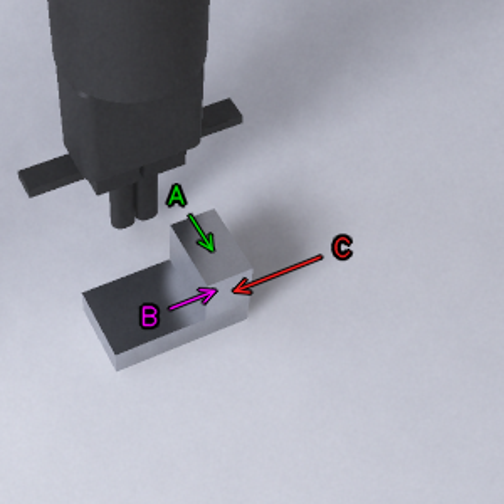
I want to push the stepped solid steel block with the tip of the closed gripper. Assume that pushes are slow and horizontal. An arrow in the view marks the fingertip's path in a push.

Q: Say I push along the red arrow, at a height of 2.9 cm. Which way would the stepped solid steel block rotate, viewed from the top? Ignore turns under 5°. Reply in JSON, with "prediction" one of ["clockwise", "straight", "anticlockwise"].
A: {"prediction": "clockwise"}
